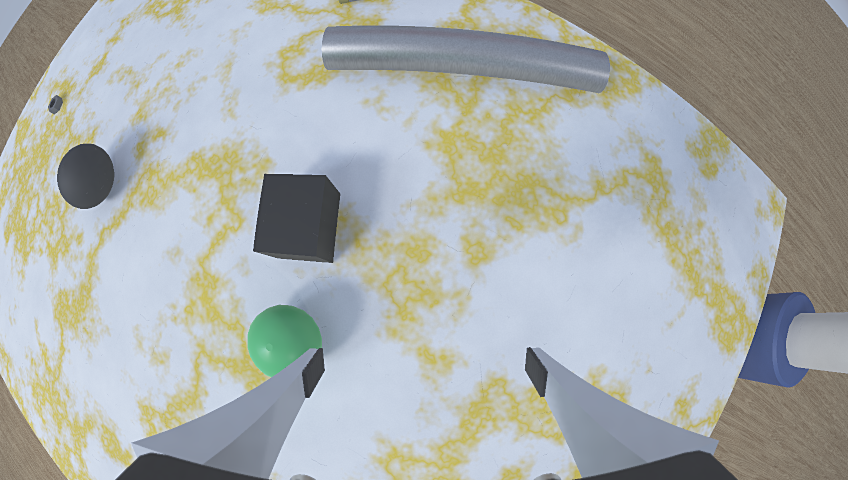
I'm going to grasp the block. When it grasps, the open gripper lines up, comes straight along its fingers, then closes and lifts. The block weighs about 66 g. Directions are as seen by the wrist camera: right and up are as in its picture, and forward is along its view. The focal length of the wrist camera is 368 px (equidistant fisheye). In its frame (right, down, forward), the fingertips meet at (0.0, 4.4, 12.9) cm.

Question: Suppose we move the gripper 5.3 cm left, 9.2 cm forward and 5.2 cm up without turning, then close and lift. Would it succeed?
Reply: No.

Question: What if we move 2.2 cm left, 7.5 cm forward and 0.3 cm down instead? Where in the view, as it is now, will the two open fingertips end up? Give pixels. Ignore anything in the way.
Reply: (322, 322) and (452, 324)

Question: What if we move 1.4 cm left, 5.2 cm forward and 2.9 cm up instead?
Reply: (322, 269) and (471, 269)

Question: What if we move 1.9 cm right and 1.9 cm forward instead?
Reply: (380, 347) and (556, 342)

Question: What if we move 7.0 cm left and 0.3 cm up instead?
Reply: (173, 337) and (335, 352)

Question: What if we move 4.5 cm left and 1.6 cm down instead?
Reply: (224, 385) and (404, 400)

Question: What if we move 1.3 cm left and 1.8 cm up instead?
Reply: (289, 311) and (493, 313)

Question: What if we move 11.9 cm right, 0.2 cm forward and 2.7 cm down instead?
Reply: (616, 408) and (733, 381)
